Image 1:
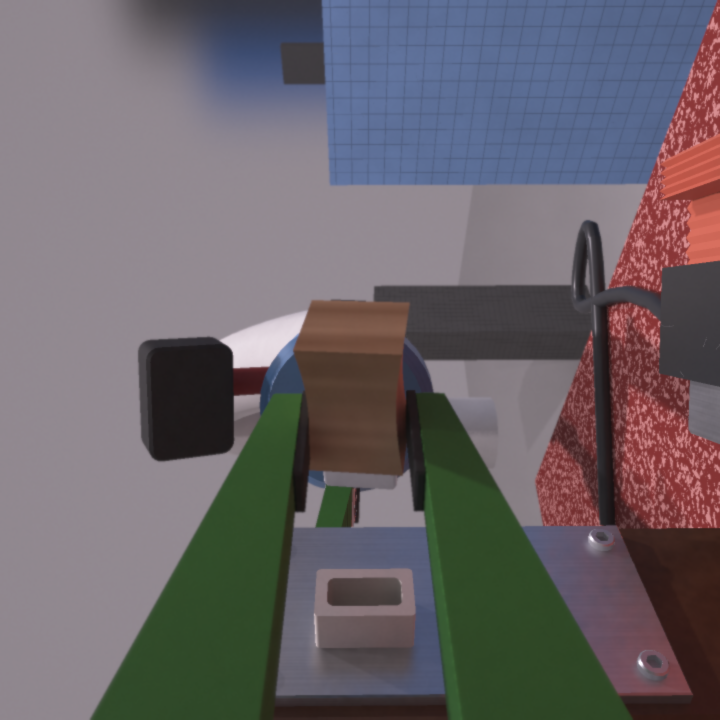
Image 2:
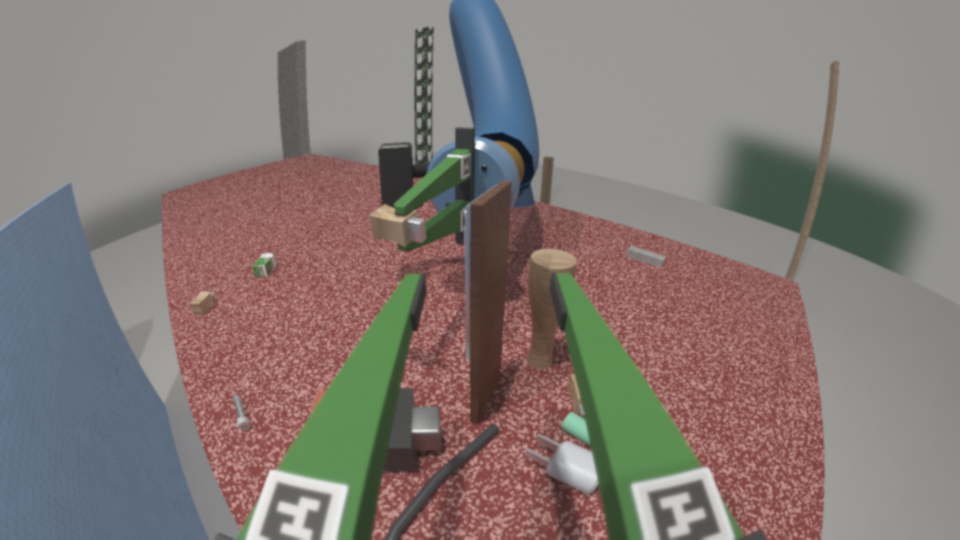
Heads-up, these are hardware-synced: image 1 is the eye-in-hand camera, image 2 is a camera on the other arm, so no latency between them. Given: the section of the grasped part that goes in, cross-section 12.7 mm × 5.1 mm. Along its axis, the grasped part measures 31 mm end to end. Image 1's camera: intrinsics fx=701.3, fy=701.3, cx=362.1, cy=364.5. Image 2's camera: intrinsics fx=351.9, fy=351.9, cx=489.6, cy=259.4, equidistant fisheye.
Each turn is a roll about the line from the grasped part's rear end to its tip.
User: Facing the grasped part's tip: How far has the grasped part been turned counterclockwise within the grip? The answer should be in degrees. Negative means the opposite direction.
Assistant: 8

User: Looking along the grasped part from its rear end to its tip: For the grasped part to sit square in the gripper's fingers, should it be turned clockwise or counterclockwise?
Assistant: Counterclockwise

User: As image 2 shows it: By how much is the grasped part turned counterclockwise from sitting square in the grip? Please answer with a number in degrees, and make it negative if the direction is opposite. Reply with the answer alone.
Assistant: 8

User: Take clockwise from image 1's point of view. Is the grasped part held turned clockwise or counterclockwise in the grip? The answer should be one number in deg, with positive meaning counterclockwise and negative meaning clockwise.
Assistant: -8

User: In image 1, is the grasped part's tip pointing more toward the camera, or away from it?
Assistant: Away
